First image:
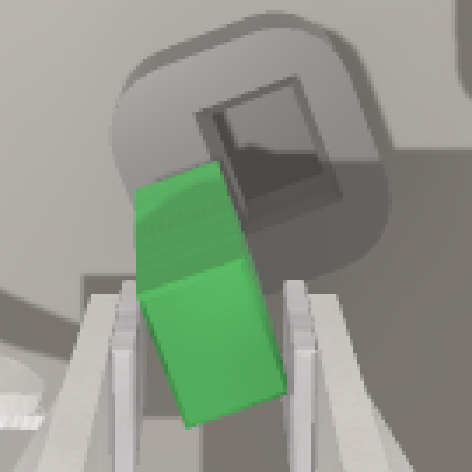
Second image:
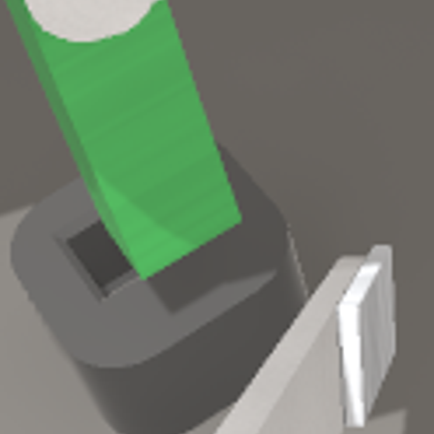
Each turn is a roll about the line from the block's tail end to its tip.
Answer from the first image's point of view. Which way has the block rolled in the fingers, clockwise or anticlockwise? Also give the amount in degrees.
Anticlockwise, 19°

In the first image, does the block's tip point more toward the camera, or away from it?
Away

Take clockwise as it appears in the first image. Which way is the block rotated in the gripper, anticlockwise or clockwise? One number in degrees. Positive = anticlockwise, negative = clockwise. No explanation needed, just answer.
+19
